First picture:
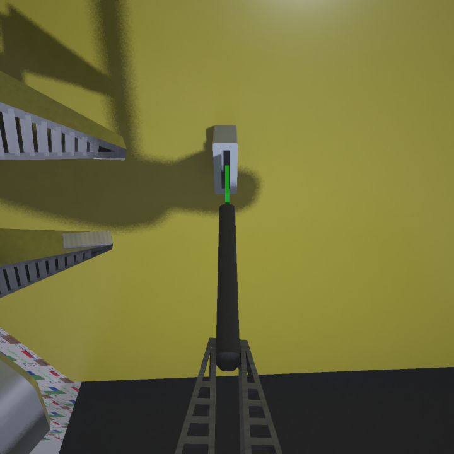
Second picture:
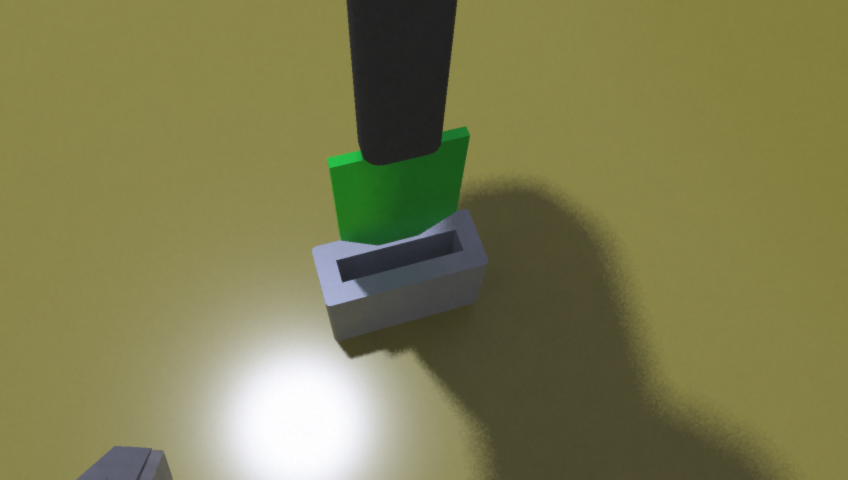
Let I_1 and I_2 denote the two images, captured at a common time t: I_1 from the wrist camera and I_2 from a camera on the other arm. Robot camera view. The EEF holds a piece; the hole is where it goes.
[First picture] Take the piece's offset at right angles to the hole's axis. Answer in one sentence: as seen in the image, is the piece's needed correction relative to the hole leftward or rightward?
Its needed correction is leftward.

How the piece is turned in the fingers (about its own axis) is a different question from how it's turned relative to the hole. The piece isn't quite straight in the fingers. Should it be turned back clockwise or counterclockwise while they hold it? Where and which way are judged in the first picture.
It should be turned back clockwise, 8 degrees.

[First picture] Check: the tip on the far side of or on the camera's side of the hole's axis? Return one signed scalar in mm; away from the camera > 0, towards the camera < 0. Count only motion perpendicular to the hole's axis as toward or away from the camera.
-0.4
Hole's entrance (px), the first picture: [225, 170]
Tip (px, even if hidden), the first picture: [227, 176]
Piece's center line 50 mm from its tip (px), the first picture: [227, 228]
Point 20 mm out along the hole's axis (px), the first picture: [225, 188]
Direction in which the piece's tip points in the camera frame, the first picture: [-0.01, -0.72, 0.70]
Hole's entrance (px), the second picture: [400, 255]
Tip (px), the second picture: [398, 238]
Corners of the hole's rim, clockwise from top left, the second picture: [335, 260], [455, 229], [463, 250], [342, 282]
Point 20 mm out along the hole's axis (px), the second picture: [401, 214]
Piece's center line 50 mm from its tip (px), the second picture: [400, 95]
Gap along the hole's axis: 7.3 mm
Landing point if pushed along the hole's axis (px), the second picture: [397, 252]
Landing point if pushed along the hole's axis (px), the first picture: [226, 169]

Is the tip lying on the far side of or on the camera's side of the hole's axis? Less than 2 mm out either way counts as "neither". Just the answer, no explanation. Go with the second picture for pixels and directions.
neither

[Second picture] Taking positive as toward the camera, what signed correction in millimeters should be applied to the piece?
+0.8 mm
